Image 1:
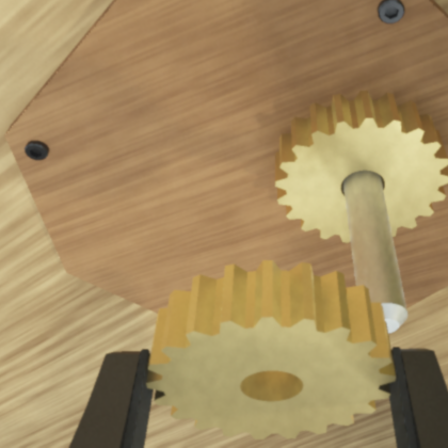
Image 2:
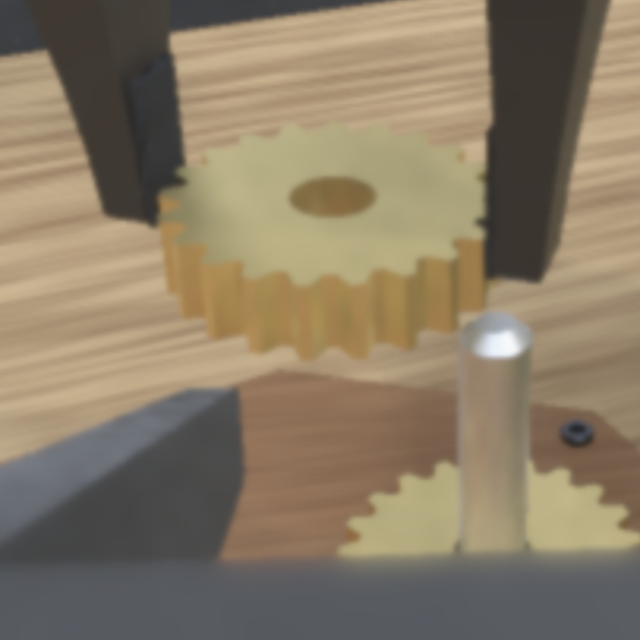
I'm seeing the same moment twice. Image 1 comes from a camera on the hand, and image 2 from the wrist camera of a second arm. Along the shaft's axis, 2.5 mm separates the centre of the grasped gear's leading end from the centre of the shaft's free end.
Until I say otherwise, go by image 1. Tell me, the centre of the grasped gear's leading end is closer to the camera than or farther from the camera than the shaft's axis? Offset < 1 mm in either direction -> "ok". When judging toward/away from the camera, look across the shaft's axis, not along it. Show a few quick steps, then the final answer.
Image 1: leading end at (271, 331), shaft at (385, 326)
Image 2: leading end at (336, 268), shaft at (495, 322)
Let g be the gap along the axis, d the offset away from image 1's camera, and s the offset to the right in image 1
s ≈ -21.0 mm
In image 1 it looks -1.5 mm out along the axis: 0.86 g + 0.51 d + 0.05 s = -1.5
In image 2 it looks 6.6 mm out along the axis: 0.84 g - 0.54 d - 0.08 s = 6.6
Solving: g = 2.5 mm, d = -5.2 mm
So: closer
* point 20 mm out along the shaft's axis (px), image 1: (403, 436)
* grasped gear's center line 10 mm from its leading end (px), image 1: (271, 385)
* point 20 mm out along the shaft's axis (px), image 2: (497, 178)
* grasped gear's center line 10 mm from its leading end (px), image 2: (332, 197)
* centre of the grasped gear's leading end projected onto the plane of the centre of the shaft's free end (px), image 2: (337, 285)
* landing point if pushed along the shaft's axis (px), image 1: (272, 319)
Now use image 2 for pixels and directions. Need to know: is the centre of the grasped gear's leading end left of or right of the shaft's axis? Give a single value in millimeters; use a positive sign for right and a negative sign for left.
-19.5
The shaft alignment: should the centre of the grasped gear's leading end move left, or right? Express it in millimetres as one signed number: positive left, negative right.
-19.5
